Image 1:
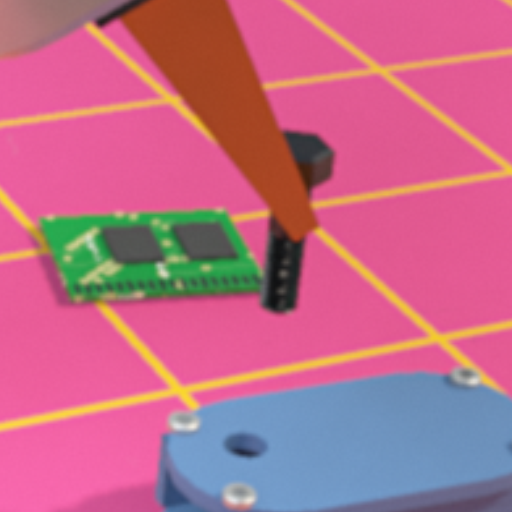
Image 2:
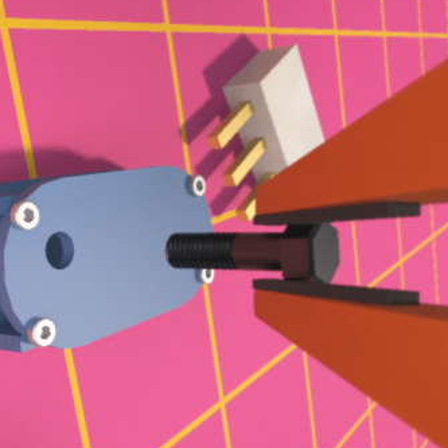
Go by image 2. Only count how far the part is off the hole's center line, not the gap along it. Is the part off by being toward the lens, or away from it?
Away from the lens, 2.4 mm.
